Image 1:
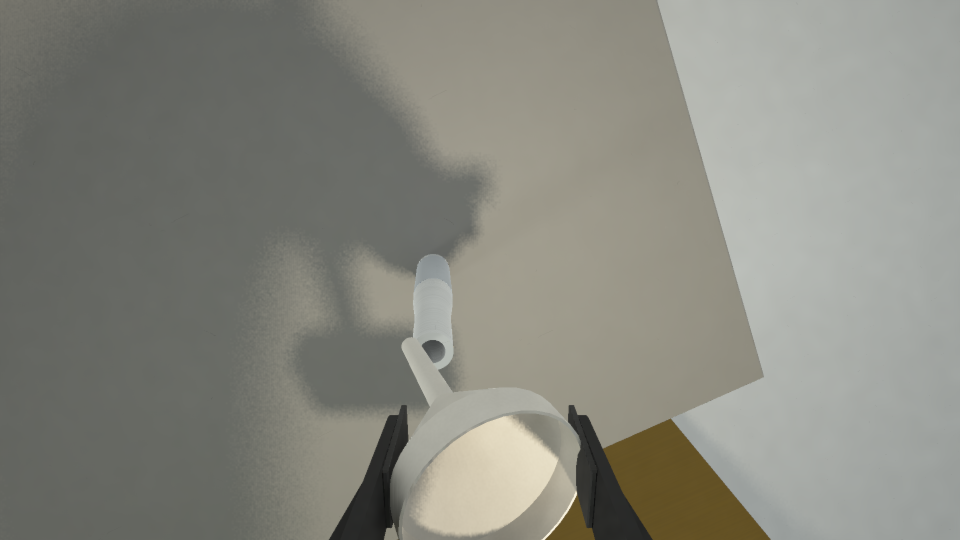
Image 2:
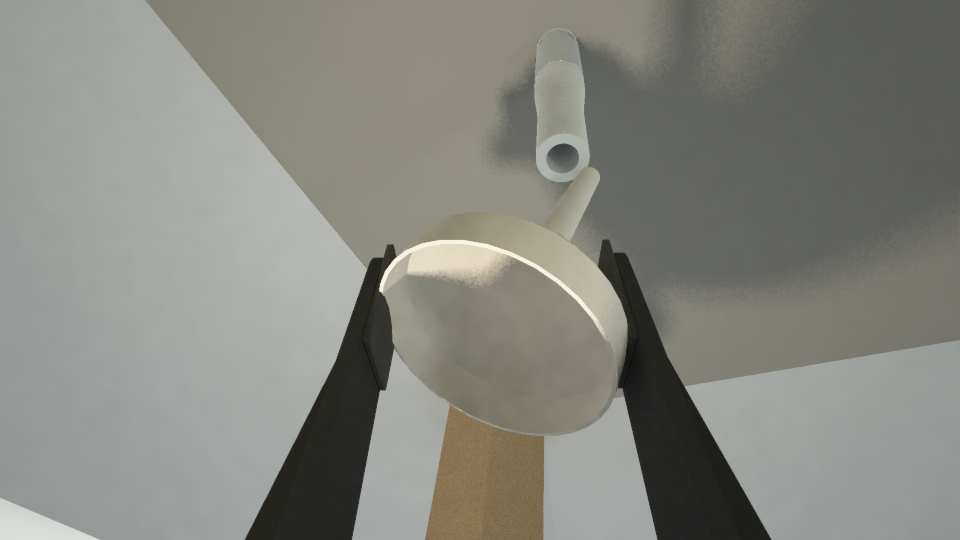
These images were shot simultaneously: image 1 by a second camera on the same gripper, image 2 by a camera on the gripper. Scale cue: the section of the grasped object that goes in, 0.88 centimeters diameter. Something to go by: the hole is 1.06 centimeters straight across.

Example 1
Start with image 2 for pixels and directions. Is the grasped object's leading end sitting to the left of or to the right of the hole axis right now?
Right
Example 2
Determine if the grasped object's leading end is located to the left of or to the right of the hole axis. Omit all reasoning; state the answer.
Right
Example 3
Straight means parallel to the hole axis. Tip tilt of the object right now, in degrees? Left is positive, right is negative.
-17°
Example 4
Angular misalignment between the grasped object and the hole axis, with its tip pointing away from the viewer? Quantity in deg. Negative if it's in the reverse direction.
7
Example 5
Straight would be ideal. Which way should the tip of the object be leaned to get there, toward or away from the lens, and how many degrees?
Toward the lens, 7°
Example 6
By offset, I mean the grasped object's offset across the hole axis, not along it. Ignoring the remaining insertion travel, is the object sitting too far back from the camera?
Yes.
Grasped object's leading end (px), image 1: (410,345)
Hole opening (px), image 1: (432,351)
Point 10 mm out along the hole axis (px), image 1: (432,363)
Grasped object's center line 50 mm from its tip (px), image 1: (453,420)
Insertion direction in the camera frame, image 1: [-0.10, -0.29, 0.95]
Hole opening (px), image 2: (562,158)
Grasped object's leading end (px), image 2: (589,177)
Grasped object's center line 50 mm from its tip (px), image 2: (539,261)
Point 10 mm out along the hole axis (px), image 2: (563,174)
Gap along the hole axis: 3 mm
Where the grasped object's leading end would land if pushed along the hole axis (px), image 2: (588,172)
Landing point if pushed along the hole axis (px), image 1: (410,341)
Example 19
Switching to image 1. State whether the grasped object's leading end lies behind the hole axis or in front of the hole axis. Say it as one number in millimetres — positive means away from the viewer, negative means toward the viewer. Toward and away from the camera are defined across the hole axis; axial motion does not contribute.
-4
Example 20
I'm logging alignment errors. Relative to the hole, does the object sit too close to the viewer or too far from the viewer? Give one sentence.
It sits too close to the viewer.
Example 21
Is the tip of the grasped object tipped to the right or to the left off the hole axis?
Left
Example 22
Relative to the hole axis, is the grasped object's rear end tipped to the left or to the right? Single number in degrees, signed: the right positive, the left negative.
18
